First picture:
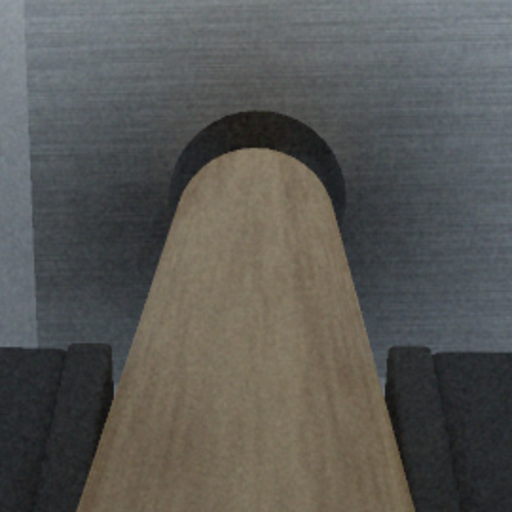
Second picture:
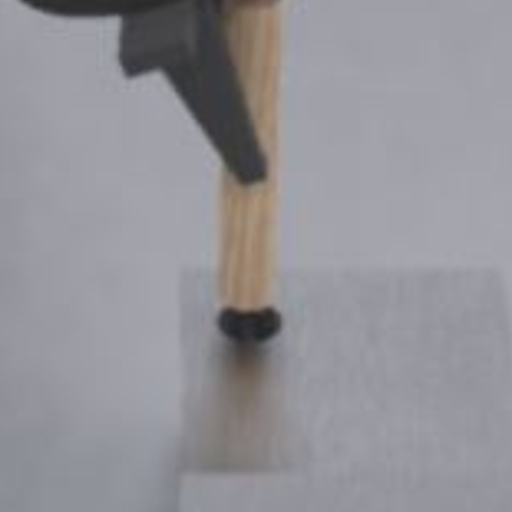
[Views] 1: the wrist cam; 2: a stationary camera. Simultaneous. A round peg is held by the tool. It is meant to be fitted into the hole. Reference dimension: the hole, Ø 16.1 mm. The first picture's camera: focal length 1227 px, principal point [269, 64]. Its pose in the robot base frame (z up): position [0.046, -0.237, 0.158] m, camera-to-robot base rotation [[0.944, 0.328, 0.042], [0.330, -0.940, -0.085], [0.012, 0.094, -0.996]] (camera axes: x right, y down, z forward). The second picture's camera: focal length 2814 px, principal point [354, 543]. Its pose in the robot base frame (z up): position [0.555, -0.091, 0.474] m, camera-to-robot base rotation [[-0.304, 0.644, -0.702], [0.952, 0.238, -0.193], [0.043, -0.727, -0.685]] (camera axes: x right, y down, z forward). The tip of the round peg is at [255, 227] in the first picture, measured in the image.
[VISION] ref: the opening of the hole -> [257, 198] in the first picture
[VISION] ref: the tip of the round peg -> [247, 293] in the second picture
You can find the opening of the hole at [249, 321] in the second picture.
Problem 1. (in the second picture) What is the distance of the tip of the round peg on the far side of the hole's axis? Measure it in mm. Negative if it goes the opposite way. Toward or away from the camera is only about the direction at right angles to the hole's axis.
0
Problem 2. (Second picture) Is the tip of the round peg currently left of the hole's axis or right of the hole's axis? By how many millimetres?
1 mm left
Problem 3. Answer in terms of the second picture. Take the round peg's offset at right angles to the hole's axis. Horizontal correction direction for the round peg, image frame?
right
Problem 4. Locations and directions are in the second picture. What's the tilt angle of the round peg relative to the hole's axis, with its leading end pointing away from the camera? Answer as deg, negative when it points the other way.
0
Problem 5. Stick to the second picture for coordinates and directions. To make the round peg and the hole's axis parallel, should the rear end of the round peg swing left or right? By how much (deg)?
0°
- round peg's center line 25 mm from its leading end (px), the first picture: [252, 316]
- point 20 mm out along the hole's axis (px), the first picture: [258, 252]
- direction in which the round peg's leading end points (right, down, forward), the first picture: [-0.01, -0.09, 1.00]
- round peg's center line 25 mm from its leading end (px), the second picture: [249, 208]
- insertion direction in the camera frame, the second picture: [-0.04, 0.73, 0.69]
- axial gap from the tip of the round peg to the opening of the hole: 8 mm
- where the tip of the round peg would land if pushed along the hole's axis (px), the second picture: [246, 320]
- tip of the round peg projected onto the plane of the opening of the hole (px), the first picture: [255, 206]
